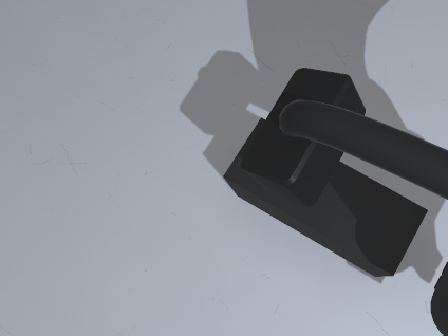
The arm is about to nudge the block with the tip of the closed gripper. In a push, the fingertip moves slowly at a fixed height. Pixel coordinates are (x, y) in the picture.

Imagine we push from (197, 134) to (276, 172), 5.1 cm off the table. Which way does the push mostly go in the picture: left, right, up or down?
right

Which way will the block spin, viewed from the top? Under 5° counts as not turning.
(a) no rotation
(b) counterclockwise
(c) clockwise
a
